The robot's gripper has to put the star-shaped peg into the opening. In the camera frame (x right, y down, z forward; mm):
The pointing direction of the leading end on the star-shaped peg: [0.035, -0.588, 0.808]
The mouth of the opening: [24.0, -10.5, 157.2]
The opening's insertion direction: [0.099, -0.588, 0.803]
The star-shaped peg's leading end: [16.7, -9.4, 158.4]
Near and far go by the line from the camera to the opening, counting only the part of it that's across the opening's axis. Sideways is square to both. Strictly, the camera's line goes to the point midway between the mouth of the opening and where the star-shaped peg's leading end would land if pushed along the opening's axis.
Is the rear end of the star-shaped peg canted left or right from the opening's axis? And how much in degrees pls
4 deg right
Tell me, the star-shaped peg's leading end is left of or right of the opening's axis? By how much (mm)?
7.4 mm left
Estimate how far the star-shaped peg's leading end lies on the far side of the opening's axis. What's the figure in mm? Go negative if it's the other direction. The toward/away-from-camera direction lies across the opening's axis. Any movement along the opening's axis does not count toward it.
1.0
